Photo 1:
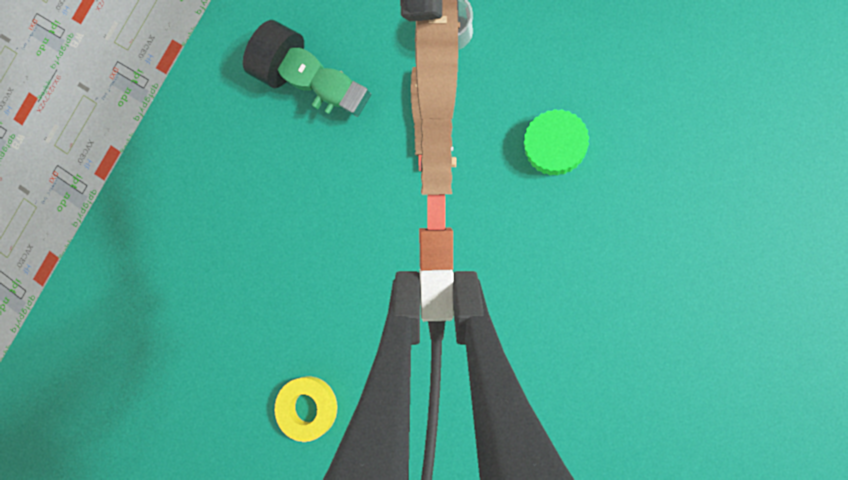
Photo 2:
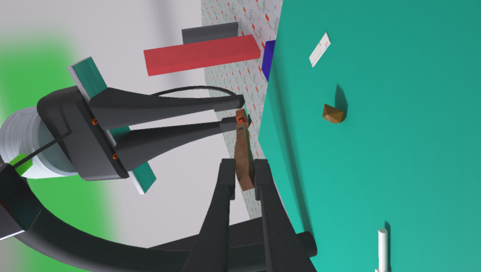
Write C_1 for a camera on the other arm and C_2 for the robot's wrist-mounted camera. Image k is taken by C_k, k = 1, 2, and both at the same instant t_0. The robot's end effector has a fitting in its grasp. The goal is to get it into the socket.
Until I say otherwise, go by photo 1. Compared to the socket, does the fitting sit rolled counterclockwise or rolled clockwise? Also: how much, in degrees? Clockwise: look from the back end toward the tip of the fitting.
Can't tell exactly from this view: probably between 8.0 degrees clockwise and 20.0 degrees counterclockwise. A closer look or another angle would help.
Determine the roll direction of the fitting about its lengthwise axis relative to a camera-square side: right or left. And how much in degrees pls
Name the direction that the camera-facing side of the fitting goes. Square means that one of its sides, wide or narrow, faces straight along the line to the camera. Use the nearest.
Hard to tell from this view: somewhere between 7.0 degrees left and 21.0 degrees right. A closer look or another angle would help.
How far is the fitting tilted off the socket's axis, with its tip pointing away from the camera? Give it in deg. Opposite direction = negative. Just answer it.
-0.4
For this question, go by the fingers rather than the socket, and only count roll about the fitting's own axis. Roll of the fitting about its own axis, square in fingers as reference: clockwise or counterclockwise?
Counterclockwise
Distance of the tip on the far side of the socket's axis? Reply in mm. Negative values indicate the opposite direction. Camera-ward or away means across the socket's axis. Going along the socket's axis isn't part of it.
0.0
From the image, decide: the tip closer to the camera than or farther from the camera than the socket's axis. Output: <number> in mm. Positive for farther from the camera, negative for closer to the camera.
0.0
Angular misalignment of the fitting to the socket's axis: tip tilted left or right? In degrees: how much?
0.6 degrees left
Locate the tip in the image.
(436, 228)
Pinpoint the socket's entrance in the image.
(435, 229)
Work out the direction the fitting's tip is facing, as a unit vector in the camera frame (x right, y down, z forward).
[0.00, 0.99, 0.16]
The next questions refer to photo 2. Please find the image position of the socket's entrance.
(242, 121)
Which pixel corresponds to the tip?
(242, 122)
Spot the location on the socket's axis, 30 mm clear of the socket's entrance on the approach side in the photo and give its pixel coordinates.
(243, 144)
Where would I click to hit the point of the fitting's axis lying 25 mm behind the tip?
(243, 140)
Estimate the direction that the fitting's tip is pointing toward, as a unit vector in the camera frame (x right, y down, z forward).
[-0.01, -0.45, 0.89]
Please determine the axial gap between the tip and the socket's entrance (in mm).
0.2
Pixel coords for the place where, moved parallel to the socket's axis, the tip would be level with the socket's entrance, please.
(242, 122)
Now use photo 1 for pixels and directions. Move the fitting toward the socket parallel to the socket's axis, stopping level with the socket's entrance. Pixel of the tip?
(436, 229)
